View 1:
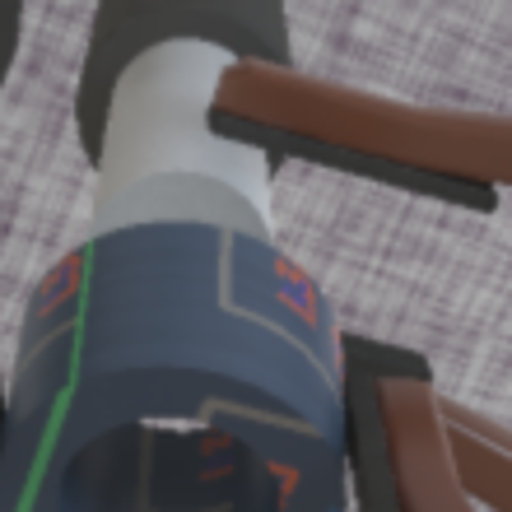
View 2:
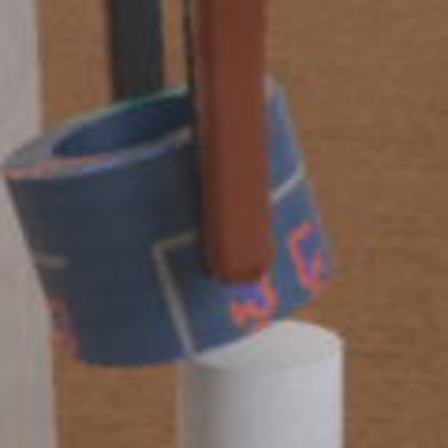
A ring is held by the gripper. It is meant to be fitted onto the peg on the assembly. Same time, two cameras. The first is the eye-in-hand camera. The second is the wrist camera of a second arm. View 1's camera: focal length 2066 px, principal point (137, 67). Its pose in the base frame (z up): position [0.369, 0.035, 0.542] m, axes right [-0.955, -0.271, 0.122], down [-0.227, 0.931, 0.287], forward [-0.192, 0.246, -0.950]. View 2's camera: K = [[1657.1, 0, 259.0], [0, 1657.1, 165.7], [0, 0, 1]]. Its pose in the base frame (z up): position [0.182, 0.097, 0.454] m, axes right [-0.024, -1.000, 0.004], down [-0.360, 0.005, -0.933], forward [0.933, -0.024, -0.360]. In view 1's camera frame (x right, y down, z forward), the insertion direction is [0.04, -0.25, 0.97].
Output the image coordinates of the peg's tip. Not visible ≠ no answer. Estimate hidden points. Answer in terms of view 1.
(179, 261)
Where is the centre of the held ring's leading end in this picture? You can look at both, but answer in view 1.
(179, 350)
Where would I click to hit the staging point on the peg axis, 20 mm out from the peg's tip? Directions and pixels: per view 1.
(175, 350)
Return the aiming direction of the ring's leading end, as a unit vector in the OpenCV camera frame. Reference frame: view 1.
[0.06, -0.51, 0.86]
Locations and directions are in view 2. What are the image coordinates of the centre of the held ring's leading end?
(197, 304)
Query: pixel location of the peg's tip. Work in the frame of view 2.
(259, 343)
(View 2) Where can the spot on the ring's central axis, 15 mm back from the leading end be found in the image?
(151, 161)
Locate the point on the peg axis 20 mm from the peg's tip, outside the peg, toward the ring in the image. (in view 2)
(259, 144)
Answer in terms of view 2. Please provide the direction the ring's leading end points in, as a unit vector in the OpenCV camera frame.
[0.28, 0.92, 0.26]
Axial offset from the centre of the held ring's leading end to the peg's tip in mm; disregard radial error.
4.6 mm
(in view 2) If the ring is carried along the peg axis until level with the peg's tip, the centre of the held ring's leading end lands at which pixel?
(197, 349)
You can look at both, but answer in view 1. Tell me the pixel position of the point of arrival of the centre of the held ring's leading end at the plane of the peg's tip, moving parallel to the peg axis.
(180, 330)
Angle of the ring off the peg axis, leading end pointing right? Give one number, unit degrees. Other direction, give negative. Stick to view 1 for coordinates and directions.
1
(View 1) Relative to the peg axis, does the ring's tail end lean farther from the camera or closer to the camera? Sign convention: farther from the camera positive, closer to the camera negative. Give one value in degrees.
17
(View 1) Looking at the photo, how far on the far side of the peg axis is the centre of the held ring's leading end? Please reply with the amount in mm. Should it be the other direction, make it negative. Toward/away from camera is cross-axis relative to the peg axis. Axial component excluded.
6.3
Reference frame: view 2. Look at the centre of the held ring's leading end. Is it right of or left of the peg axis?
left
